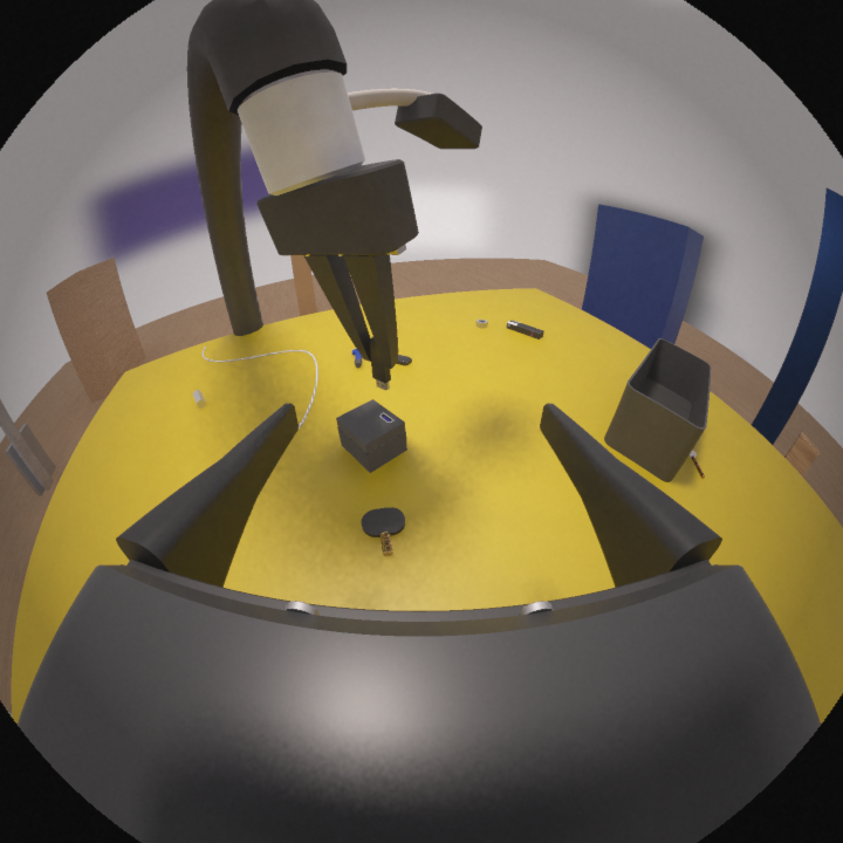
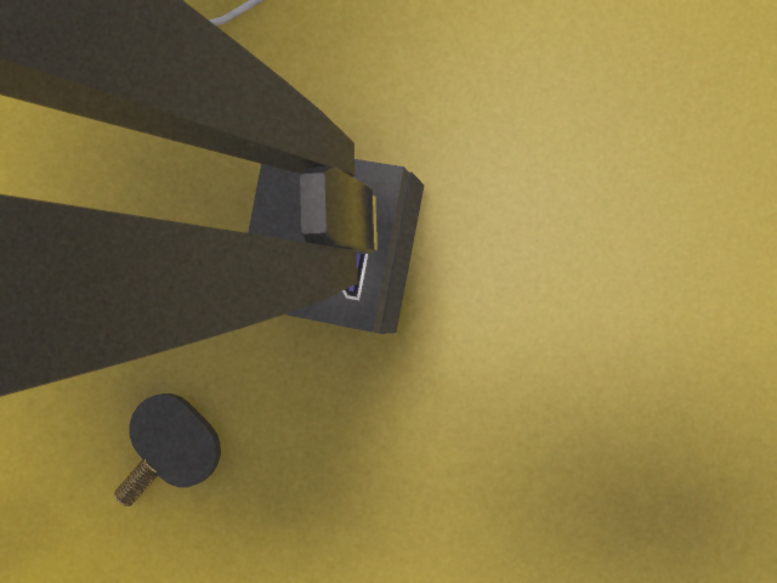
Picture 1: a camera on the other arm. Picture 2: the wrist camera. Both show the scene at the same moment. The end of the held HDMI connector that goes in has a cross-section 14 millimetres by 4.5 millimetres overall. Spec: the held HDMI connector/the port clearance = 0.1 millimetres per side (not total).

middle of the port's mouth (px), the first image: (386, 418)
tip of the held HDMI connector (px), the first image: (382, 387)
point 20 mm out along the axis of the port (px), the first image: (384, 400)
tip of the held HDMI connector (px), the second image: (368, 223)
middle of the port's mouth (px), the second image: (354, 272)
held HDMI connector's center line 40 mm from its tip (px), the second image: (326, 208)
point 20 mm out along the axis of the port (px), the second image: (336, 267)
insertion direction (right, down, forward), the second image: [0.19, 0.04, 0.98]
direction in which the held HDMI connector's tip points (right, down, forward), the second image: [0.20, 0.01, 0.98]
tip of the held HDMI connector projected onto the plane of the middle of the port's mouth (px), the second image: (386, 233)
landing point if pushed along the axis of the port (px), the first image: (384, 408)
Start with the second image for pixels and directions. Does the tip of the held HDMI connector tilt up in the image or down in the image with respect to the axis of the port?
up
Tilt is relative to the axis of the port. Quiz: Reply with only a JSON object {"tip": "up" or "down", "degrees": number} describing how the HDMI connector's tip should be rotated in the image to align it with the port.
{"tip": "down", "degrees": 1.9}
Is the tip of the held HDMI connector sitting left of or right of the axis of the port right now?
right
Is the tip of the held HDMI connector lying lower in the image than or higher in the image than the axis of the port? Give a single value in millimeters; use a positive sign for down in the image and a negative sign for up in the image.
-11
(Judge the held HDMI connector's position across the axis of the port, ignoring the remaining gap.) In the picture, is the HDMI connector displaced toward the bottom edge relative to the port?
No
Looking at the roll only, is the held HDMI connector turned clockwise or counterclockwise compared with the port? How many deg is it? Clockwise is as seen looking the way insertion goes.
counterclockwise, 12.4°
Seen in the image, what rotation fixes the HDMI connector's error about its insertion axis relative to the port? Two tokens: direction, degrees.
clockwise 12.4
